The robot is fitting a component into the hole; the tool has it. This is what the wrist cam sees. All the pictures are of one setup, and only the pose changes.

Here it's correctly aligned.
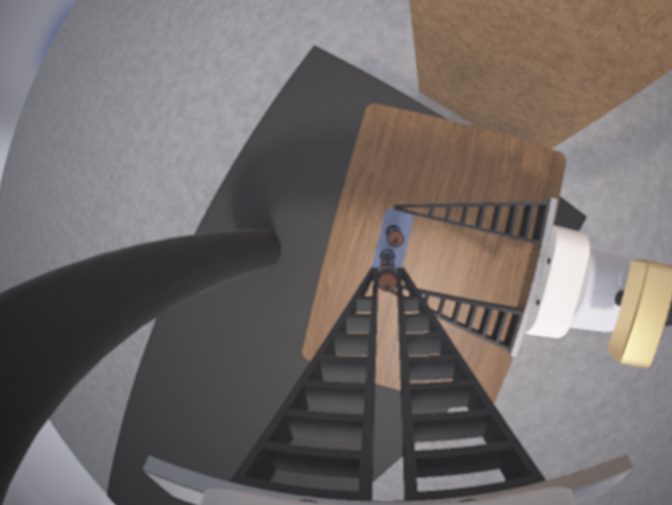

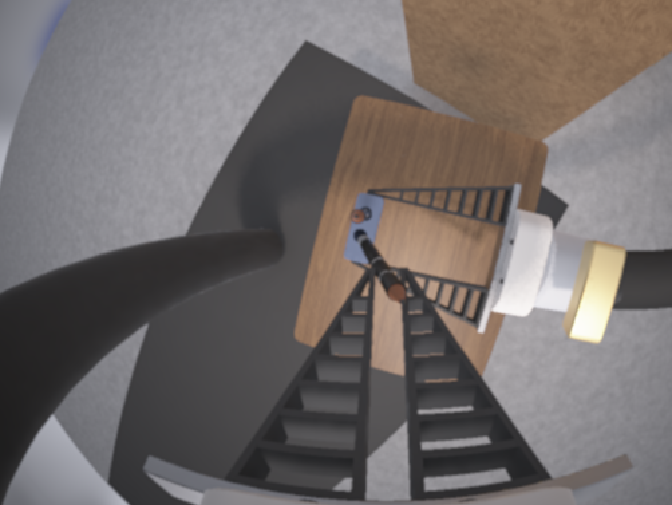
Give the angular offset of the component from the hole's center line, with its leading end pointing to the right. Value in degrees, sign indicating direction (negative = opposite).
-12.8
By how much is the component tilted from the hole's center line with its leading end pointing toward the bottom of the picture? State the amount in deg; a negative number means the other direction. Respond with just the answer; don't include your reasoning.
-8.6
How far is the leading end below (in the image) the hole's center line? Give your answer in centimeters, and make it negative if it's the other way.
0.1
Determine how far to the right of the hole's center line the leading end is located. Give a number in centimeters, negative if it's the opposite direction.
0.5
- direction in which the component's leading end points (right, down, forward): [-0.22, -0.13, 0.97]
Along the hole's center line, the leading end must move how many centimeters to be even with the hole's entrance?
Hard to tell from nearly end-on: probably 0.8 to 3.6 cm. A look from the side would help.

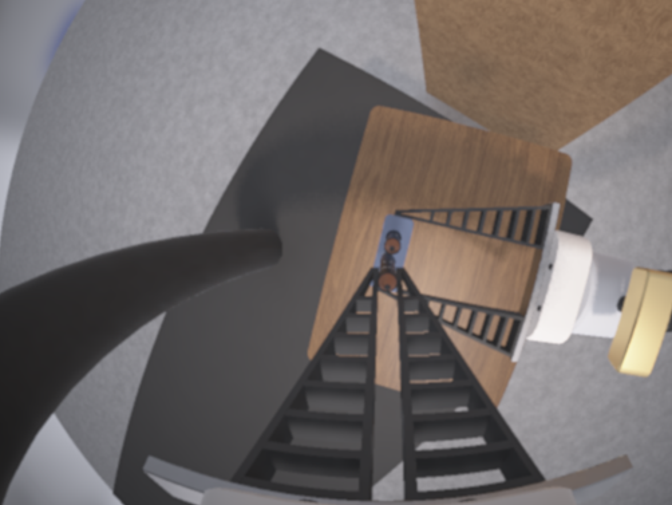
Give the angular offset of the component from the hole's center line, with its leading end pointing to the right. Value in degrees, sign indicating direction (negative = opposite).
-1.6
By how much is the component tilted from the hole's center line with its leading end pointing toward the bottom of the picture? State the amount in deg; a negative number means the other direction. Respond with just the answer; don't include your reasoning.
0.0
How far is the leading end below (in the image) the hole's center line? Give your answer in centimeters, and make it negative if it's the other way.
-0.4
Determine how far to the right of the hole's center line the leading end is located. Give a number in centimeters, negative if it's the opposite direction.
0.0
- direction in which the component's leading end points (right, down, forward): [0.00, 0.05, 1.00]
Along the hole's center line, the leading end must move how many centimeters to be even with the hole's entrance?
Hard to tell from nearly end-on: probably 0 to 0.7 cm. A look from the side would help.

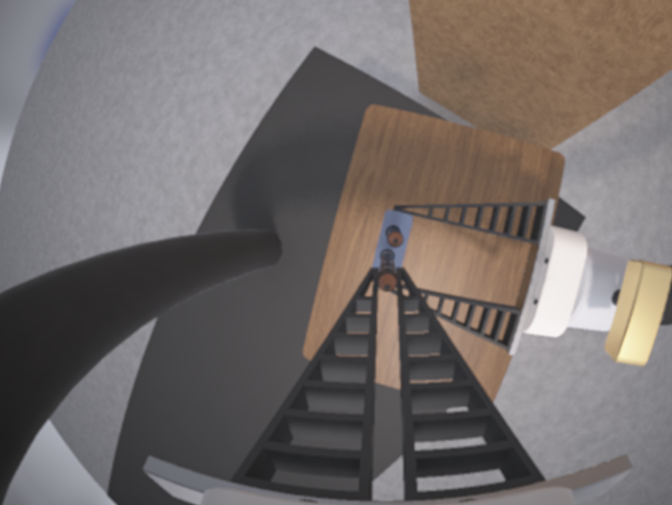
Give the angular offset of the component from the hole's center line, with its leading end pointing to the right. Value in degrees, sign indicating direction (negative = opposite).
0.0
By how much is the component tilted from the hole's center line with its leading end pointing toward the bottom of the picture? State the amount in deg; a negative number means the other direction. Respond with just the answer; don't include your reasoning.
0.1
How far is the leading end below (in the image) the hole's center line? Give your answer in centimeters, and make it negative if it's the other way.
0.0
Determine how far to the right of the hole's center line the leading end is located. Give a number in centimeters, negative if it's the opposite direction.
0.0
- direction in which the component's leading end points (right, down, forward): [0.00, 0.05, 1.00]
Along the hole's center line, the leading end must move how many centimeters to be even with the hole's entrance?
Hard to tell from nearly end-on: probably 0 to 1.1 cm. A look from the side would help.

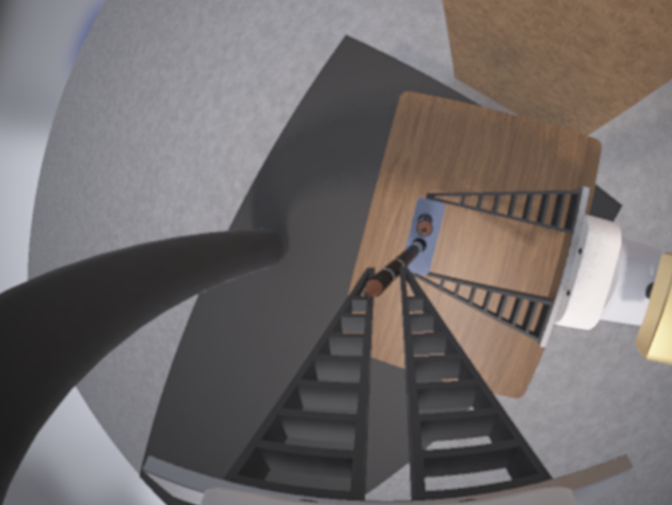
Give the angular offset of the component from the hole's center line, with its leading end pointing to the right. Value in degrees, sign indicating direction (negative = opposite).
9.9
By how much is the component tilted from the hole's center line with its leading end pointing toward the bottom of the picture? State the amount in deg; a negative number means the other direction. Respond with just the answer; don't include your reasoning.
-3.5
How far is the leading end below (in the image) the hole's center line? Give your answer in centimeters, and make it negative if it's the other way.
0.1
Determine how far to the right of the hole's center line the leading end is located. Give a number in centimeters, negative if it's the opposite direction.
-0.2
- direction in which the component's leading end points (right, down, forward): [0.29, -0.05, 0.96]
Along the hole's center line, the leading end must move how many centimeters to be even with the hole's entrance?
Hard to tell from nearly end-on: probably 0 to 1.3 cm. A look from the side would help.

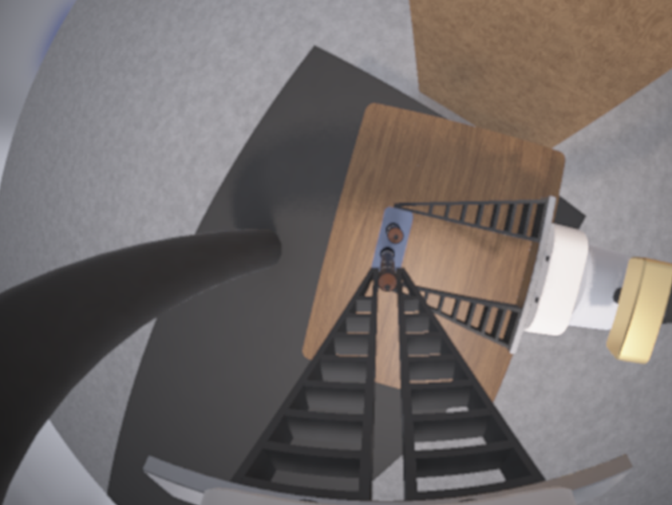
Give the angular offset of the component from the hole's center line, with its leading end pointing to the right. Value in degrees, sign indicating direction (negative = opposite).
0.0
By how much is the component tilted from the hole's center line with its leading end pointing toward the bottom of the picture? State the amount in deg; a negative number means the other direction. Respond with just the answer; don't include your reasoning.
0.0
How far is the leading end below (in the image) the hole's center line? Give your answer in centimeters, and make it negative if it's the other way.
0.2
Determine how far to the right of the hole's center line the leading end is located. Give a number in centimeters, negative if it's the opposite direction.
0.0
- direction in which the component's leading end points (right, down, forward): [0.00, 0.05, 1.00]
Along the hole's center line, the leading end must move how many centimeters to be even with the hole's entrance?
Hard to tell from nearly end-on: probably 0 to 1 cm. A look from the side would help.

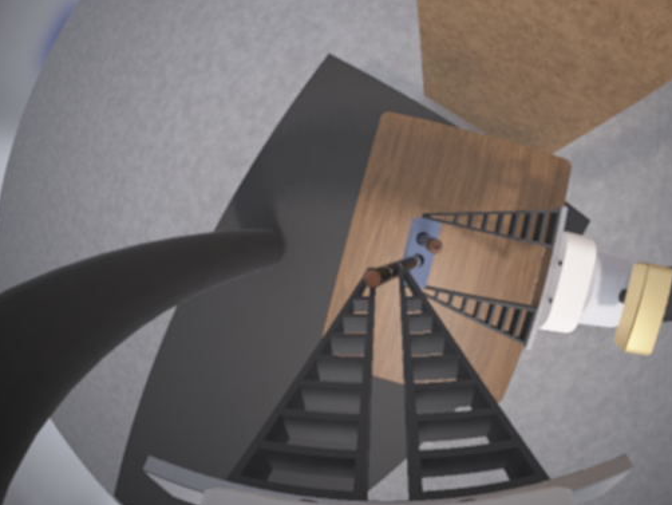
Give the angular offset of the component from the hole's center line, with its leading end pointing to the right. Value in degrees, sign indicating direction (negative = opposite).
16.3
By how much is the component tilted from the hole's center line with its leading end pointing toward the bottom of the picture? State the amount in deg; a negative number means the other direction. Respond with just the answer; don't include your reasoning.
2.7
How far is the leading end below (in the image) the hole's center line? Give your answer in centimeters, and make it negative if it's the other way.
-0.3
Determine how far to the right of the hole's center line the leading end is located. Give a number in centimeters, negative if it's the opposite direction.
-0.5
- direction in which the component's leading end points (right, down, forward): [0.28, 0.10, 0.95]
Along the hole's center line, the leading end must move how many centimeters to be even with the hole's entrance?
Hard to tell from nearly end-on: probably 0.6 to 3.5 cm. A look from the side would help.

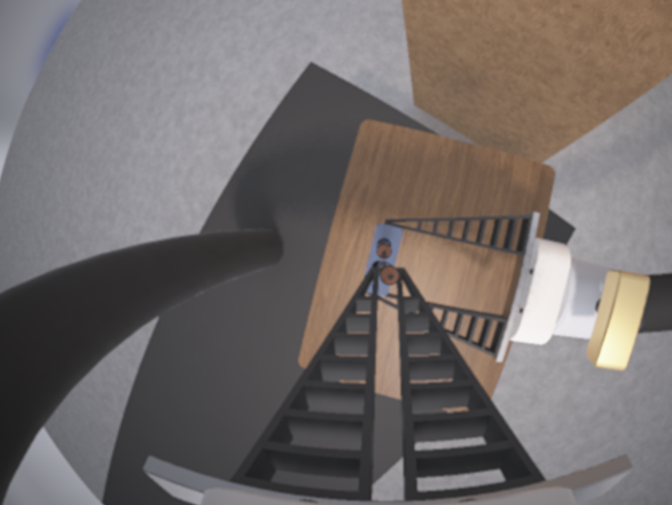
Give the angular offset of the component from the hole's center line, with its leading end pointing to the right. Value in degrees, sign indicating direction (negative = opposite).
-1.5
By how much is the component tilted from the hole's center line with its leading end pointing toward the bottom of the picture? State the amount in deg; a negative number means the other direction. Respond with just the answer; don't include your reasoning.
4.5
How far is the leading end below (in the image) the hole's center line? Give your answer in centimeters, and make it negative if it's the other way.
-0.3
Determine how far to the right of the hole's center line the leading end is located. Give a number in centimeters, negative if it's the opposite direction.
0.4
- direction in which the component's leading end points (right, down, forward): [-0.03, 0.16, 0.99]
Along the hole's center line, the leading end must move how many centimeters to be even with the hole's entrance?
Hard to tell from nearly end-on: probably 0 to 2.5 cm. A look from the side would help.
